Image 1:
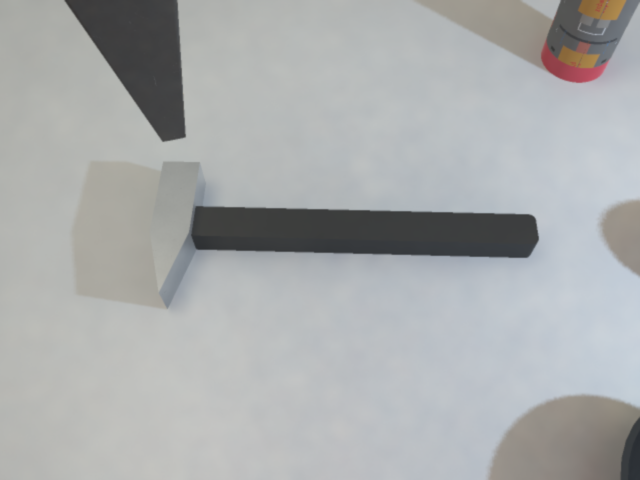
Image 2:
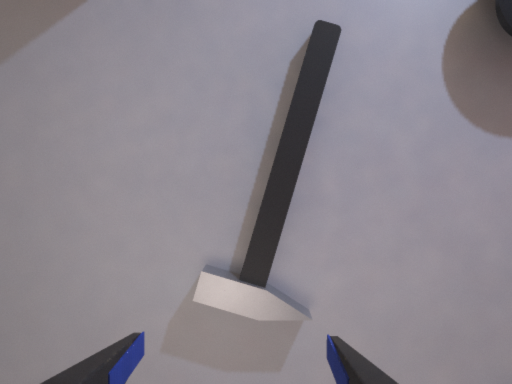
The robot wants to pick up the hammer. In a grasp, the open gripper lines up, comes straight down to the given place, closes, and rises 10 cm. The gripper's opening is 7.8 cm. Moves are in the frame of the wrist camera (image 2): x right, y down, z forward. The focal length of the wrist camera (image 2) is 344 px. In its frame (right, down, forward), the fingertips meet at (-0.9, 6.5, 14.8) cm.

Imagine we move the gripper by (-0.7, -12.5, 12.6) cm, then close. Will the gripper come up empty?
Yes.

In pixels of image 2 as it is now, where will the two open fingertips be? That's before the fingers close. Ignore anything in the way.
(186, 117) and (285, 118)

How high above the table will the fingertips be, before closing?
1.3 cm

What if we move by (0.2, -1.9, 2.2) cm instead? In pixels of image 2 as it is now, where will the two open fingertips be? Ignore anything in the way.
(163, 286) and (322, 288)

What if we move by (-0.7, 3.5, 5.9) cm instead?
(164, 358) and (294, 361)

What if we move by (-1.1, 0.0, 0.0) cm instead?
(119, 343) and (301, 346)

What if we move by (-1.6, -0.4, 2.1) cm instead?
(125, 316) and (285, 318)

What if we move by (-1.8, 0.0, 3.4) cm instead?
(131, 315) and (279, 317)

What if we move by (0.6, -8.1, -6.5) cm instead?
(85, 126) and (408, 128)
